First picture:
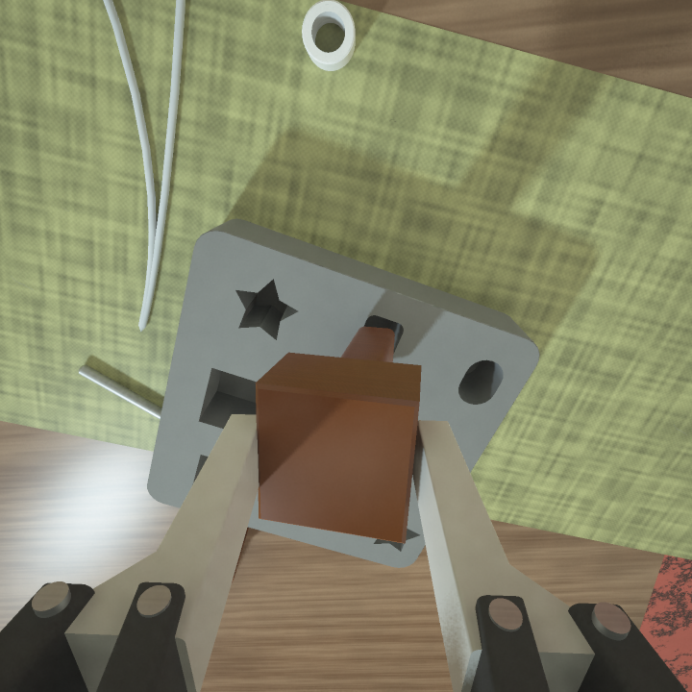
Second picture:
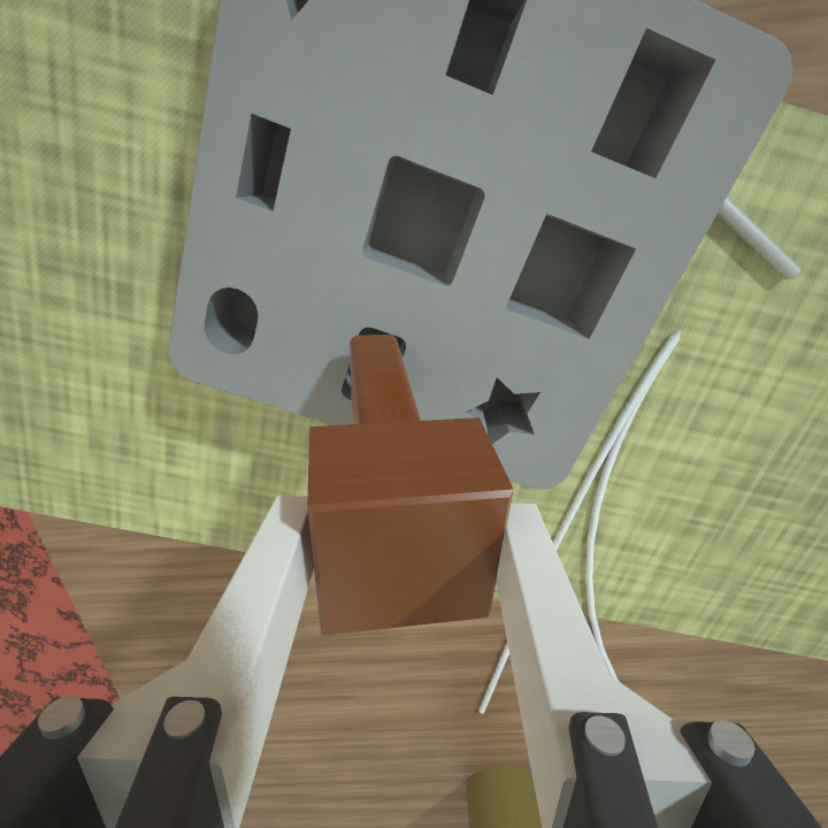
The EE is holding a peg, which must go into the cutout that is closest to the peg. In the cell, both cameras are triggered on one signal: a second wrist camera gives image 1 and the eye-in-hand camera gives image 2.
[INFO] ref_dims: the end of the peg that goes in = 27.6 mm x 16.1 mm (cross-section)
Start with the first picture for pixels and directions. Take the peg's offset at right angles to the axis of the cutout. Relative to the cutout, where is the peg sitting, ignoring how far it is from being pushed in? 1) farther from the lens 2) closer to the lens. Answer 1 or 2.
1

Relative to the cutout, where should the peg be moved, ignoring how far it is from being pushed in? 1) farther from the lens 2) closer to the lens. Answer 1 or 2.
2

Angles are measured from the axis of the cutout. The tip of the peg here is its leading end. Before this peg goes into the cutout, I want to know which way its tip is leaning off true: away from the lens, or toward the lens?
Away from the lens

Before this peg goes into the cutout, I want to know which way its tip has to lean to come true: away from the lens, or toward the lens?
Toward the lens

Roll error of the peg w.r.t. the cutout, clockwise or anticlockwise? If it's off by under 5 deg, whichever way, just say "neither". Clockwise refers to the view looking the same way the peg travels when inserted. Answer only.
anticlockwise

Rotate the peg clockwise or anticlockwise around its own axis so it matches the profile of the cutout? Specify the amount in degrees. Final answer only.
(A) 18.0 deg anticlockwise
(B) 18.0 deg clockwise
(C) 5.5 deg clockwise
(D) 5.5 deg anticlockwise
B

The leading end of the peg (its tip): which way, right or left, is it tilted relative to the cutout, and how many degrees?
Right, 8.2°

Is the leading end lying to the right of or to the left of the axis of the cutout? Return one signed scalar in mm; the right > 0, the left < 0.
-0.8

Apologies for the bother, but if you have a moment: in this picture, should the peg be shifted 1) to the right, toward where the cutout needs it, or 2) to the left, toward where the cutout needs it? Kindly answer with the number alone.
1

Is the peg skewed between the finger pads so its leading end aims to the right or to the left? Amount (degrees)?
right, 9.9 deg
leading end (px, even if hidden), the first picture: (374, 357)
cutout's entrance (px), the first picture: (375, 347)
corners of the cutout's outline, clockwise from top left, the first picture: (369, 312), (406, 325), (381, 380), (346, 368)
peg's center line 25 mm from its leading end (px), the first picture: (367, 377)
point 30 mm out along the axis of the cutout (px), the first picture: (378, 380)
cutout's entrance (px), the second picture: (373, 369)
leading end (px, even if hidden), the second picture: (373, 370)
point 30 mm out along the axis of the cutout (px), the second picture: (365, 402)
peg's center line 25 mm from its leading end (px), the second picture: (380, 408)
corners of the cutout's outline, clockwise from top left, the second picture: (361, 324), (409, 340), (383, 410), (339, 396)
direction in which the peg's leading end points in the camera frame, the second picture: [-0.14, -0.54, 0.83]
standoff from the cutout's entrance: 6.3 mm
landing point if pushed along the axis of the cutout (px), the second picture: (374, 364)
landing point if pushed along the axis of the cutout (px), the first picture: (374, 351)

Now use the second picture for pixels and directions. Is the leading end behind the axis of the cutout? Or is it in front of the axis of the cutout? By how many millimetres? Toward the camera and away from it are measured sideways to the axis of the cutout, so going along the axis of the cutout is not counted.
in front, 1.9 mm
